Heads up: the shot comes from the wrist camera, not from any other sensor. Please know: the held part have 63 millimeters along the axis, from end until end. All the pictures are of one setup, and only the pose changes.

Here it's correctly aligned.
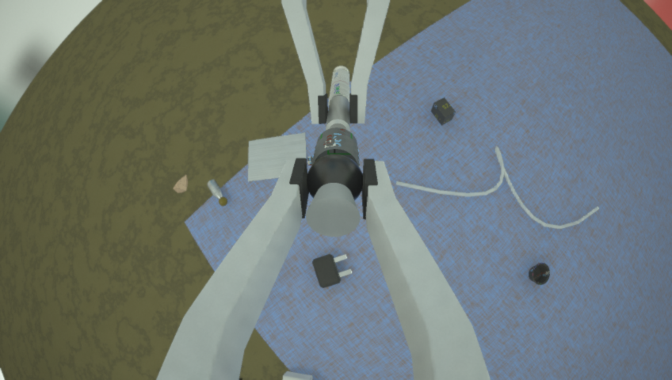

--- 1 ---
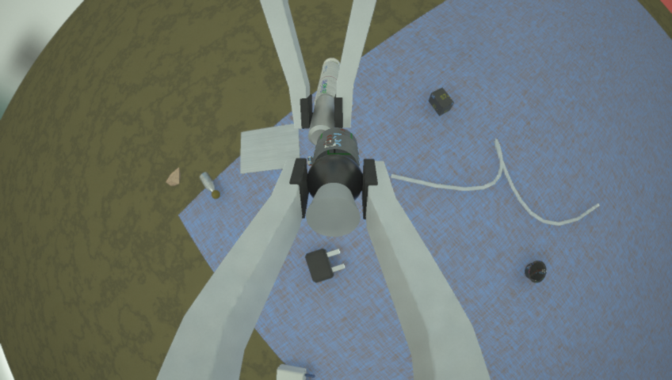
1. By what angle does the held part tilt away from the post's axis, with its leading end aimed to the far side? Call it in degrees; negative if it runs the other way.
4
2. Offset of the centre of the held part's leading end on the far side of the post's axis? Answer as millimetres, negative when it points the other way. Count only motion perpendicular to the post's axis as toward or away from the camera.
0.7

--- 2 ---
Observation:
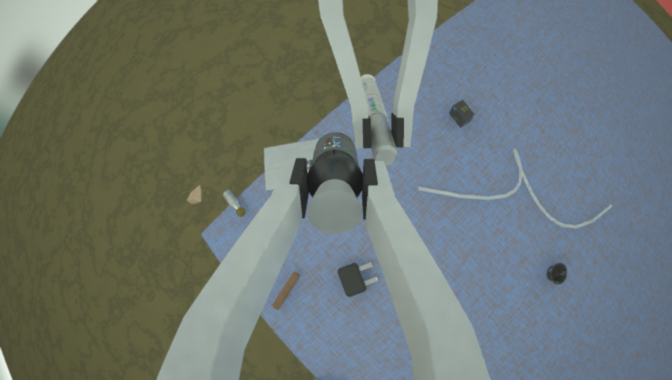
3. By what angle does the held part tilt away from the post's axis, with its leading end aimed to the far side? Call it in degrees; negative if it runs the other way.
7
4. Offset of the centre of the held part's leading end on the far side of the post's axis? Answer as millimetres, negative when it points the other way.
-10.1
